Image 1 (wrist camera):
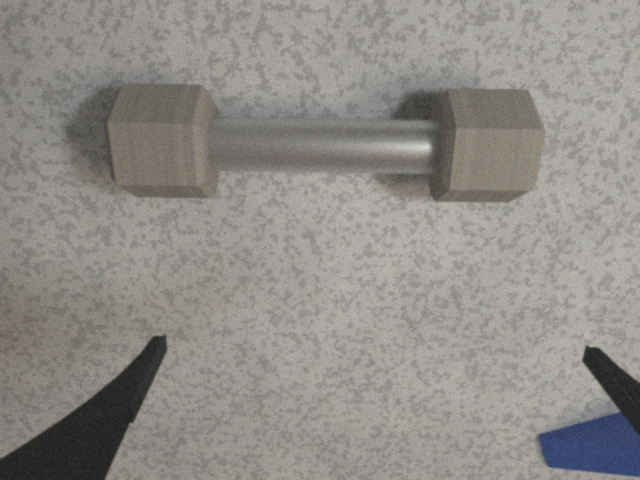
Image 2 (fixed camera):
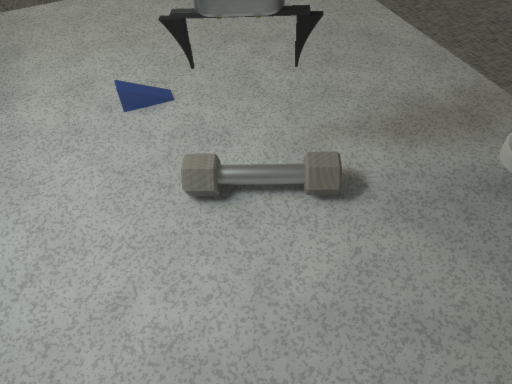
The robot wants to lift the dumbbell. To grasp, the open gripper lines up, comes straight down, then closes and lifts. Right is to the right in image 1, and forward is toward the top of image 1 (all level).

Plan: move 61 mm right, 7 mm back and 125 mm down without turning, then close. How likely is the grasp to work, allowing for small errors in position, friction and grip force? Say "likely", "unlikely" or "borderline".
unlikely

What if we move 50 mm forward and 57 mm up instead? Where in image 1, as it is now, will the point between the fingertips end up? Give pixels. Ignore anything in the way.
[451, 261]

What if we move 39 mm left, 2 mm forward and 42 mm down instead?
[236, 263]

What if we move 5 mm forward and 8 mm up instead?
[380, 349]

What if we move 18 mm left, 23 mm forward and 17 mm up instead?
[294, 297]

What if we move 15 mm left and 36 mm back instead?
[311, 463]

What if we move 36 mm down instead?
[364, 277]

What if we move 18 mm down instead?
[369, 309]
